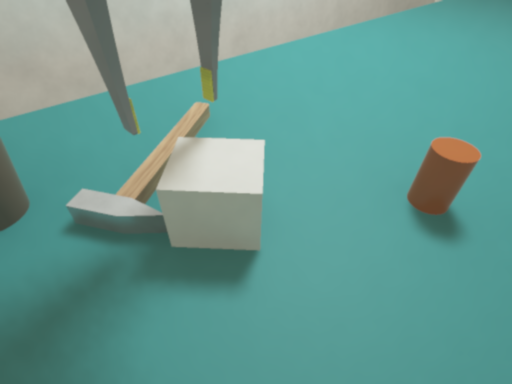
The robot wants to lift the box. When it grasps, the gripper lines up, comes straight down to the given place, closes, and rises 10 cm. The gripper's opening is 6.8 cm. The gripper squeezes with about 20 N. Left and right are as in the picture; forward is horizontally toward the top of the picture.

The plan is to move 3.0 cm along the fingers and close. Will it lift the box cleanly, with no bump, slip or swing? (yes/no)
no

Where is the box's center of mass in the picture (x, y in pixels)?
[218, 192]
